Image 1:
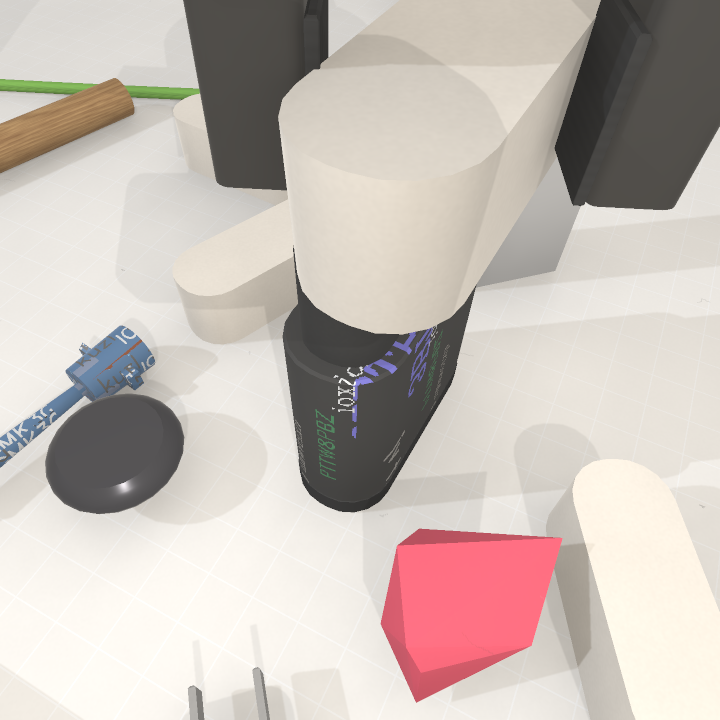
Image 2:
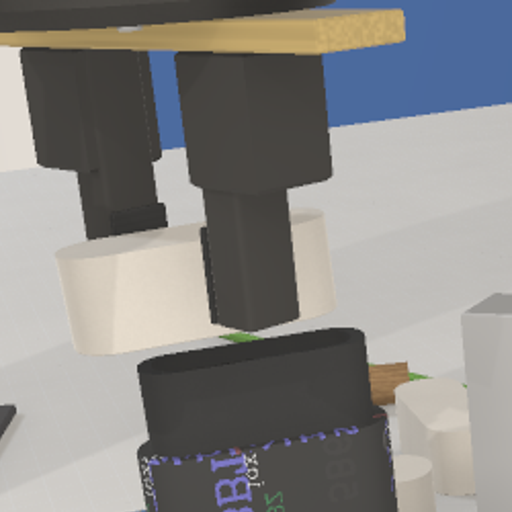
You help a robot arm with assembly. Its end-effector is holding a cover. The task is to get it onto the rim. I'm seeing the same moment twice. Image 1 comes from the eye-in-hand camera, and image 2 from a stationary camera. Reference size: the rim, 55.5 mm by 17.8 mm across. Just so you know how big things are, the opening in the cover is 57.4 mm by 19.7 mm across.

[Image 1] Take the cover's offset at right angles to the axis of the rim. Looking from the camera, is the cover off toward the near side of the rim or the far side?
Near side

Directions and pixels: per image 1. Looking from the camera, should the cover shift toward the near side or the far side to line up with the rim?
Far side
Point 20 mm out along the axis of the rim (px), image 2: (241, 268)
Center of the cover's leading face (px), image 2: (207, 326)
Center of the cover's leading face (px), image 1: (447, 188)
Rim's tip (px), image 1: (403, 184)
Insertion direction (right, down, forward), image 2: [0.09, 0.93, 0.36]

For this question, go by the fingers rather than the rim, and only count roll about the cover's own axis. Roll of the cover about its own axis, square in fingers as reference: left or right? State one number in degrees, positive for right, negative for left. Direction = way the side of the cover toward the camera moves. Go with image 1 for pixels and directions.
-28
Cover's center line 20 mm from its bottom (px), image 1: (468, 49)
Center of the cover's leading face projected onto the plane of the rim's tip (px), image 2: (214, 370)
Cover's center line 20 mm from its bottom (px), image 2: (192, 240)

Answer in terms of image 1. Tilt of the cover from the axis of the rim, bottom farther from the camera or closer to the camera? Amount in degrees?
Farther, 1°
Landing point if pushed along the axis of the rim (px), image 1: (438, 244)
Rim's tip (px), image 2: (252, 350)
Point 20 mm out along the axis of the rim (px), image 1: (414, 72)

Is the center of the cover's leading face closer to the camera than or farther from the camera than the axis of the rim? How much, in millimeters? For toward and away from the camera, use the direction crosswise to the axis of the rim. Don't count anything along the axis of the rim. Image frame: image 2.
Closer, 13.4 mm
